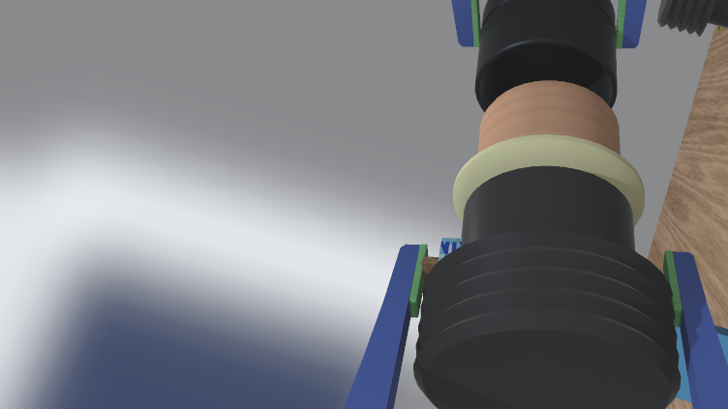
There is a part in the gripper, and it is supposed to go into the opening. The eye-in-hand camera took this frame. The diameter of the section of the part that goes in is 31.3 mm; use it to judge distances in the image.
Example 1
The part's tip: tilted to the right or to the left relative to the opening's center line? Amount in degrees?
1° left
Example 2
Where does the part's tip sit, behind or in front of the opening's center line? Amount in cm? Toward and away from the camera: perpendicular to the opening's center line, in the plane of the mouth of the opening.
0.31 cm in front
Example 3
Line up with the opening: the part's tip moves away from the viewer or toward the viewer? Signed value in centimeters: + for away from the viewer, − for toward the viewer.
0.31
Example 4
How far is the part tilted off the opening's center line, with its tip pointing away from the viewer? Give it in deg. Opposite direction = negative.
1
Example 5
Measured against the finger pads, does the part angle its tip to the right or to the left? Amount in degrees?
0°
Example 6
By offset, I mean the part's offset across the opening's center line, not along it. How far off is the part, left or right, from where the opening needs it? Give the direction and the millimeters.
1.2 mm right
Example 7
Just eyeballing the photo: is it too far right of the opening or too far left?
It's too far right.
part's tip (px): (548, 127)
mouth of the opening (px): (545, 92)
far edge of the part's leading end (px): (547, 169)
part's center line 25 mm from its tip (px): (547, 214)
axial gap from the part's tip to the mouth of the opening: 1.41 cm
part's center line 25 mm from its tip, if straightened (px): (545, 215)
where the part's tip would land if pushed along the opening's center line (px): (550, 83)
